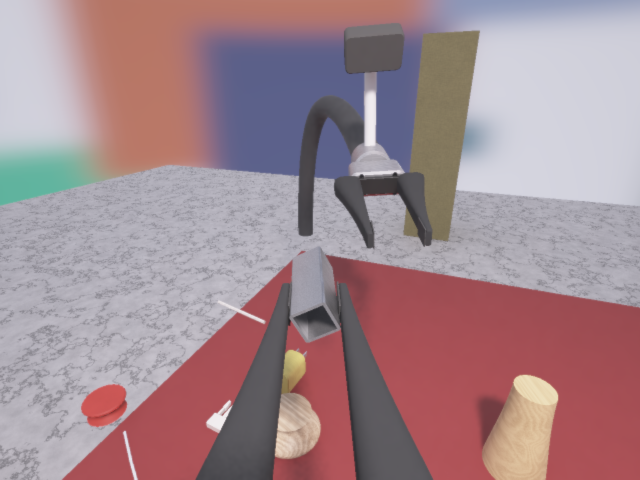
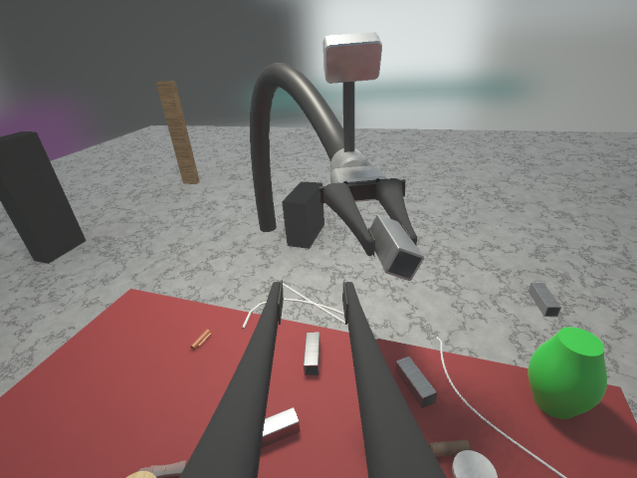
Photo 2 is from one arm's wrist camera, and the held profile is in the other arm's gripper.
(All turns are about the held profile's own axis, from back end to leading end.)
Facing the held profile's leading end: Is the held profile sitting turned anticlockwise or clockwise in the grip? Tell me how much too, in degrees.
27° clockwise
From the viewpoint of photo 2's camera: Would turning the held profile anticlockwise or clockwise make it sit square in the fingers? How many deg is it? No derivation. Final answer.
27° anticlockwise
